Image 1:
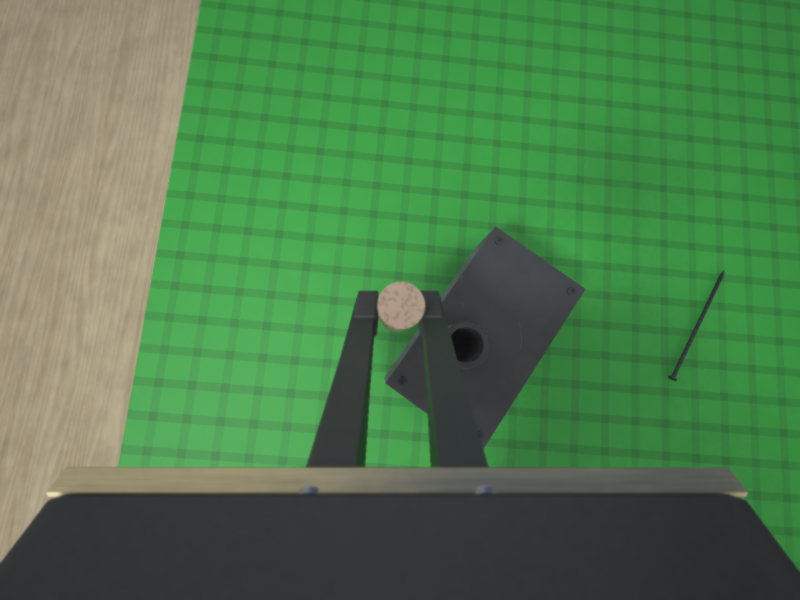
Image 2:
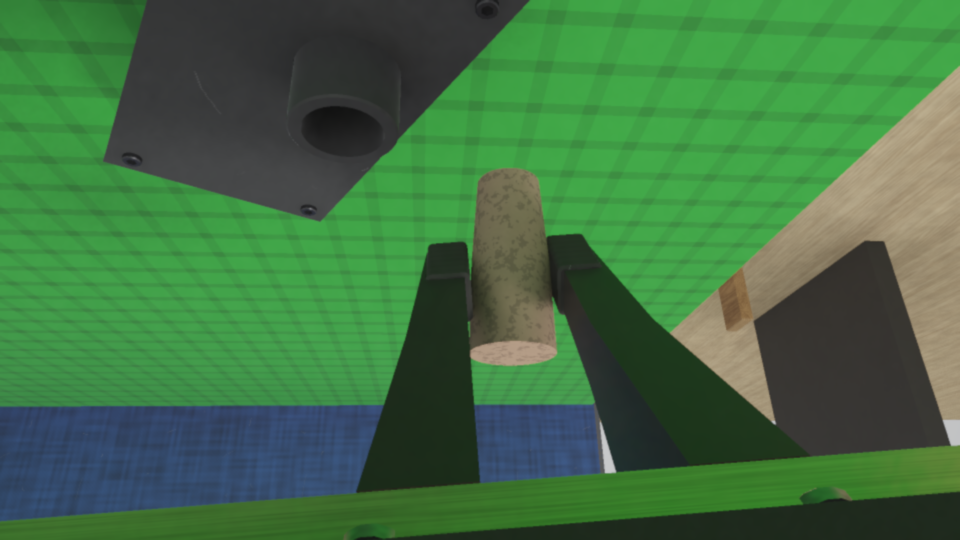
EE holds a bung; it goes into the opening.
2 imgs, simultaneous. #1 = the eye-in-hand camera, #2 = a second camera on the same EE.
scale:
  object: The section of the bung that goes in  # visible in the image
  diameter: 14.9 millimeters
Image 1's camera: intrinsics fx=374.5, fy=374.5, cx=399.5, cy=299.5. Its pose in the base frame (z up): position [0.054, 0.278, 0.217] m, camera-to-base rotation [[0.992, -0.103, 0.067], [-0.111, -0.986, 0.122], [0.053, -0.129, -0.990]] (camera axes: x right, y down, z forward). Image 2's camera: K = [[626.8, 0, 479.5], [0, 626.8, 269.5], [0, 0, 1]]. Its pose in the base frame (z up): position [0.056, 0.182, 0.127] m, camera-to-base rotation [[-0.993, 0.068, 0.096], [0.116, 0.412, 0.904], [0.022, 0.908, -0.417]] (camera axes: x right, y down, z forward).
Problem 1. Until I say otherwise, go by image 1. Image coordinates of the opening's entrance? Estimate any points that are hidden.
(466,344)

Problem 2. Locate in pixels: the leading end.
(395,316)

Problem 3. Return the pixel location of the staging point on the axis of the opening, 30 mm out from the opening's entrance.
(485,343)

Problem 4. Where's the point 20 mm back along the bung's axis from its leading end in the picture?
(398,310)

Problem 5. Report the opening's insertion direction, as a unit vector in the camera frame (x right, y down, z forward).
[-0.05, 0.13, 0.99]

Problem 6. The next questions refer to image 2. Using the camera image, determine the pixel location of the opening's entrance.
(343,132)

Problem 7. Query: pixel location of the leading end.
(508,184)

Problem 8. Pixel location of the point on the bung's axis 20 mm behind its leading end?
(510,275)

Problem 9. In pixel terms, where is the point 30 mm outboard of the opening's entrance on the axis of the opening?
(330,279)

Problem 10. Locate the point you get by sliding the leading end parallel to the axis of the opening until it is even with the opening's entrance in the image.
(507,165)

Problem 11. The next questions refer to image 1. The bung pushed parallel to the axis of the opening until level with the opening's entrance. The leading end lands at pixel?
(394,317)

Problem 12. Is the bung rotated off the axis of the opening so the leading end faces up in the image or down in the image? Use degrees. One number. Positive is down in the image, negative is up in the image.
1

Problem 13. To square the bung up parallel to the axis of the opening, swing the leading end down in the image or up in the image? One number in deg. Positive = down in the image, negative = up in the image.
-1

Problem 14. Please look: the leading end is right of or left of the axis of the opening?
left

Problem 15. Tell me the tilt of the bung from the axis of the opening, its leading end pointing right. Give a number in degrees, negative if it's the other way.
-1

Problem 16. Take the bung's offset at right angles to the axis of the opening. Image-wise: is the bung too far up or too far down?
Too far up

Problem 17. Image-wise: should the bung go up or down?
Down

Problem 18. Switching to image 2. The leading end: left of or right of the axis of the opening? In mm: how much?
32.2 mm right

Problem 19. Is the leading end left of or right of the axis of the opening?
right

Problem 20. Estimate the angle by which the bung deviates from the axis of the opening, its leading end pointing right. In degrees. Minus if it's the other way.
1
